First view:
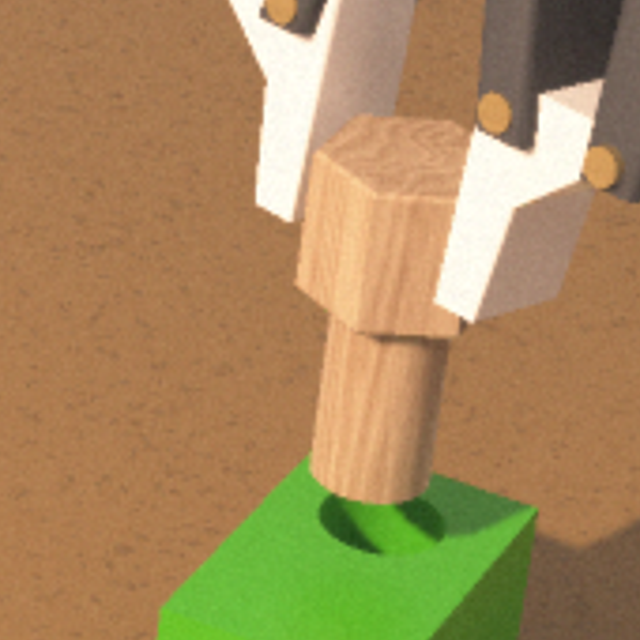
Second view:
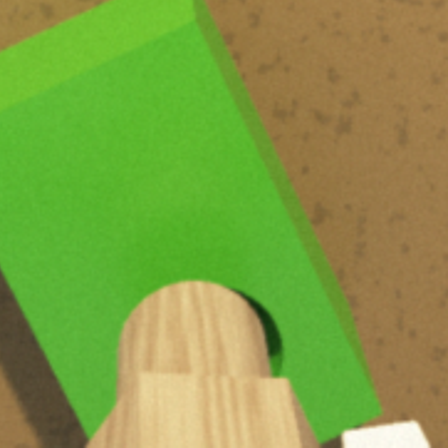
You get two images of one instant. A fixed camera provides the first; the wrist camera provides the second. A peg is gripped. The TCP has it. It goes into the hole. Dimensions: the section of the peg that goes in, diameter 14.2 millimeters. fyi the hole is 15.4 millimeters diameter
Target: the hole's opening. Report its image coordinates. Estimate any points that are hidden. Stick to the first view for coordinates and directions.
(382,520)

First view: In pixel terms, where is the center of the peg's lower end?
(369,471)

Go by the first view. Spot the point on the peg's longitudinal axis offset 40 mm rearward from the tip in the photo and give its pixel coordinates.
(413,169)

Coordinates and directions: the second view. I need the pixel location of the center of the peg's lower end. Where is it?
(192,352)

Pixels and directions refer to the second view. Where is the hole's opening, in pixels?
(208,357)

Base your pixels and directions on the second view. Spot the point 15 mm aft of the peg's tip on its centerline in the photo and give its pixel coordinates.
(198,434)

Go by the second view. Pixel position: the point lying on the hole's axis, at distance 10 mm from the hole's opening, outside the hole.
(213,406)

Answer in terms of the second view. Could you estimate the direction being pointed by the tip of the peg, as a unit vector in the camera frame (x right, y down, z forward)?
[-0.10, -0.14, 0.99]

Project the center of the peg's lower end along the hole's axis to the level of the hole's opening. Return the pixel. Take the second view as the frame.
(189,308)

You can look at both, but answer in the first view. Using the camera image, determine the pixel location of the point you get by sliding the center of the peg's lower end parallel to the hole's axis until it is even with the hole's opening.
(360,540)

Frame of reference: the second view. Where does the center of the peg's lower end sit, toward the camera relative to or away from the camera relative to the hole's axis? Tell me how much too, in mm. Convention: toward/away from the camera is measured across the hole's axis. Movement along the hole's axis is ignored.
toward, 5 mm

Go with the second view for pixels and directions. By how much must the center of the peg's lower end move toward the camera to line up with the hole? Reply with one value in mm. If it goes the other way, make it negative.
-5

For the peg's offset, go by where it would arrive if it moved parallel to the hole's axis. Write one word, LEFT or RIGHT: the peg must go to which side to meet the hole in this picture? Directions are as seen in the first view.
RIGHT

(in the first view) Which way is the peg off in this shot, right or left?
It's off to the left.
